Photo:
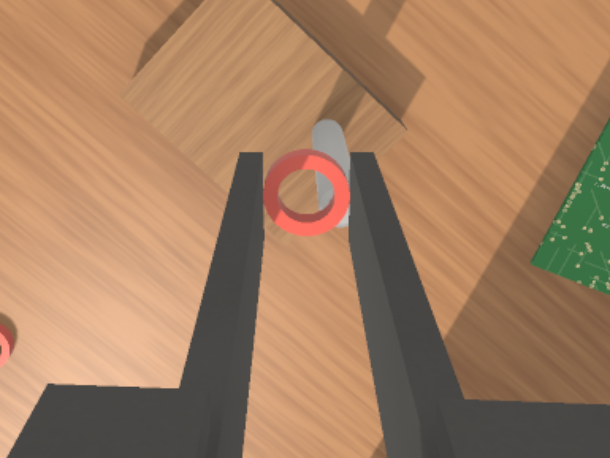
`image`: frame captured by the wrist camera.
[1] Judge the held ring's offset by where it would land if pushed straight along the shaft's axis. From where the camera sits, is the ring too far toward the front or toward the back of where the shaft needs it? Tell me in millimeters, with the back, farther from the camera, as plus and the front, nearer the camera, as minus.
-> -6.5 mm
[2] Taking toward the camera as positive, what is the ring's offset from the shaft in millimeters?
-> 6.5 mm
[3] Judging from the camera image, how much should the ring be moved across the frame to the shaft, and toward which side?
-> 7.0 mm toward the right
